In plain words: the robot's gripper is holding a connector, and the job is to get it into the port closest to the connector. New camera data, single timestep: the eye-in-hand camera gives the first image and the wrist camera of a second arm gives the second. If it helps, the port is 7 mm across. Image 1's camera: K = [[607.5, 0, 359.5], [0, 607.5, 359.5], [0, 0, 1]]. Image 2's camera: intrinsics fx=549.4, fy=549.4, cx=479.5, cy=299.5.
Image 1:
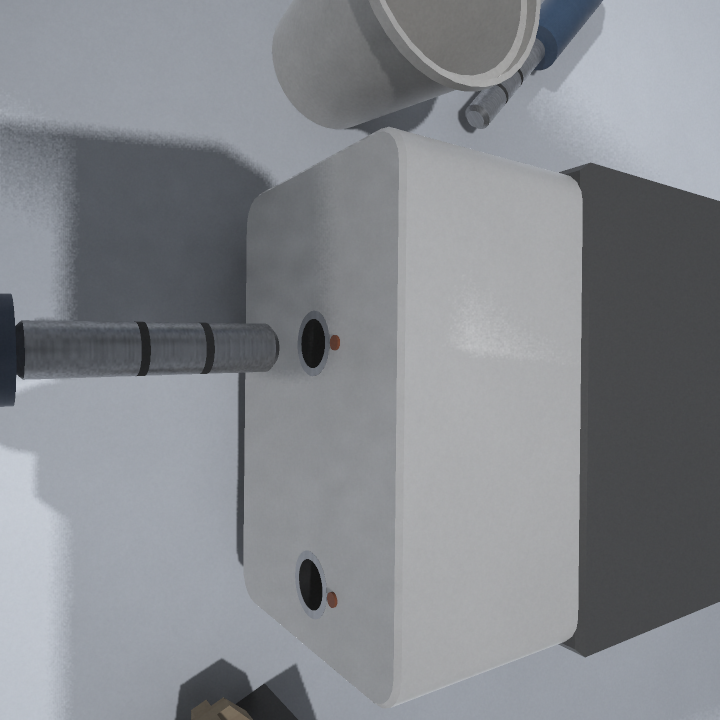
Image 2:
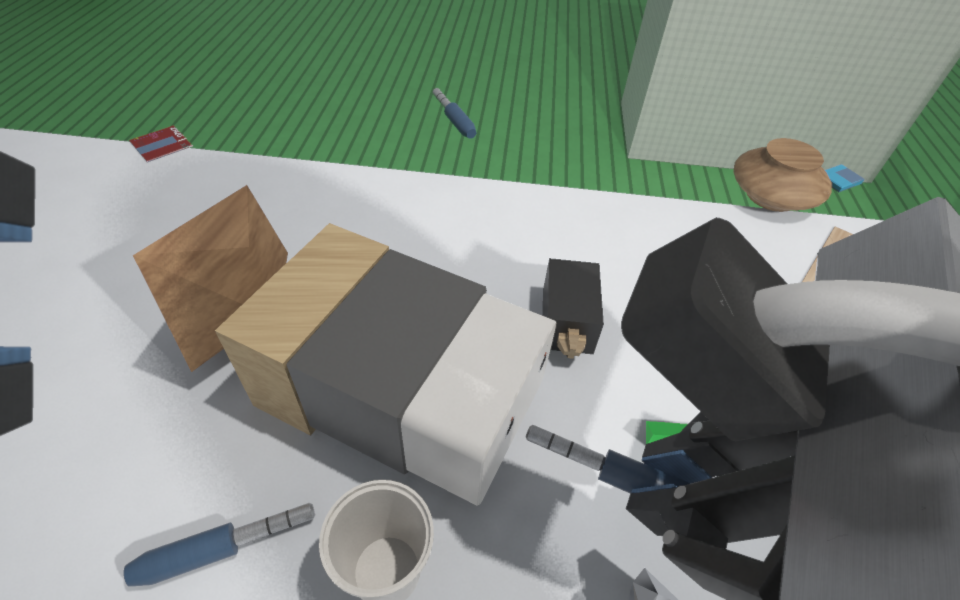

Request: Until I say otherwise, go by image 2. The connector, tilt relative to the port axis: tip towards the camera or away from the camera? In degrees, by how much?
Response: 1° towards
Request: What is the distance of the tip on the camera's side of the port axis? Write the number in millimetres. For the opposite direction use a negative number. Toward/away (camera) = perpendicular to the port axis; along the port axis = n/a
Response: +0.8
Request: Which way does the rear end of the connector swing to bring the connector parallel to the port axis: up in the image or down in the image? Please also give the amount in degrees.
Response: 1° down
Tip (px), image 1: (272,347)
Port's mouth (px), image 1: (313,343)
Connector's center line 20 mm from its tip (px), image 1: (112,349)
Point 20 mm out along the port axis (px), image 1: (169,339)
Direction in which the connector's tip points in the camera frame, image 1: [0.84, -0.02, 0.55]
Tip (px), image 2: (527,431)
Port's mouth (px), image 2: (510,427)
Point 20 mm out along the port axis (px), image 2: (558,449)
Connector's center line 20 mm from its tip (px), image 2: (577,452)
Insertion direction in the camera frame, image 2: [-0.90, -0.36, 0.26]
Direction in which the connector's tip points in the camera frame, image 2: [-0.91, -0.34, 0.24]
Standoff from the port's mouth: 6.9 mm
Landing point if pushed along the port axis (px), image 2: (511,423)
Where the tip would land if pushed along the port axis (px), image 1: (317,348)
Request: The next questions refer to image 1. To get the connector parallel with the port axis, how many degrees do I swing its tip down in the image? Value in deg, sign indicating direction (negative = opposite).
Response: +2
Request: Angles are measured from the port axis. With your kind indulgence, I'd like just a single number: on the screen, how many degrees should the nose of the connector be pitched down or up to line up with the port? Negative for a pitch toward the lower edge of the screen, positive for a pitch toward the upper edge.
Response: -2°
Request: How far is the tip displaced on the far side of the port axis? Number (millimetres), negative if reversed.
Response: -1.3
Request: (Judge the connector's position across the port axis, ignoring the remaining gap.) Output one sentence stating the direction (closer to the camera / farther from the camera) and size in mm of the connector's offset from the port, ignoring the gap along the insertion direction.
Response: The connector is 1.3 mm closer to the camera.
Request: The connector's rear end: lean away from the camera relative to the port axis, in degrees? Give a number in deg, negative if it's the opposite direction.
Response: 0
